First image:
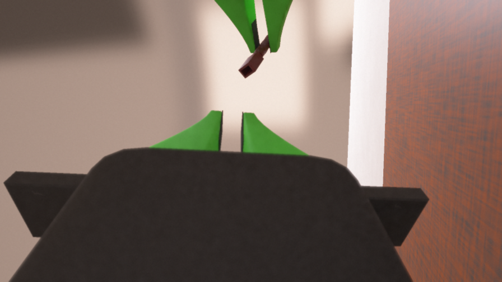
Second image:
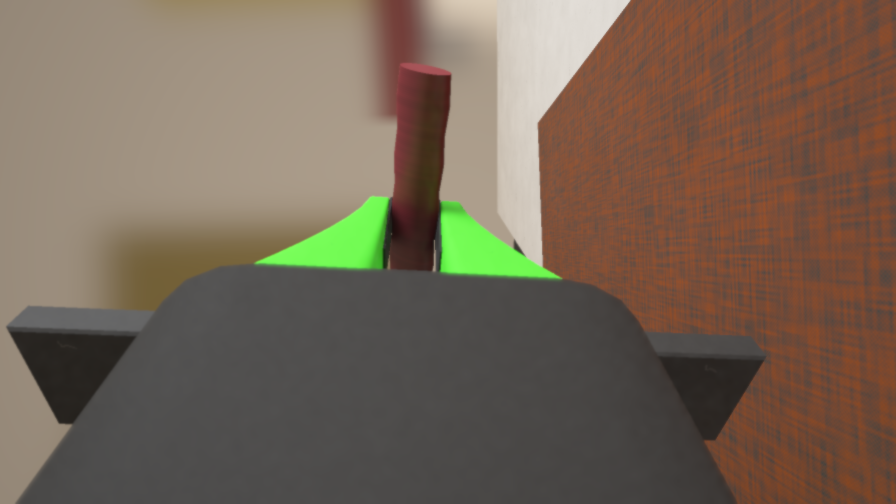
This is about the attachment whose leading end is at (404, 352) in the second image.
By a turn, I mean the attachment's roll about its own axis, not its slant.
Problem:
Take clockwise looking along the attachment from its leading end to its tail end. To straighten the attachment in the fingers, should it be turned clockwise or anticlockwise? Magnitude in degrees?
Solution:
Clockwise, 31.9°
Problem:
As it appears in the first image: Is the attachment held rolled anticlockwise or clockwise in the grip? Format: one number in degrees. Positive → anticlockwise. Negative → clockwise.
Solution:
31.9
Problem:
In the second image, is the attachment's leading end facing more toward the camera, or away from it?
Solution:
Away
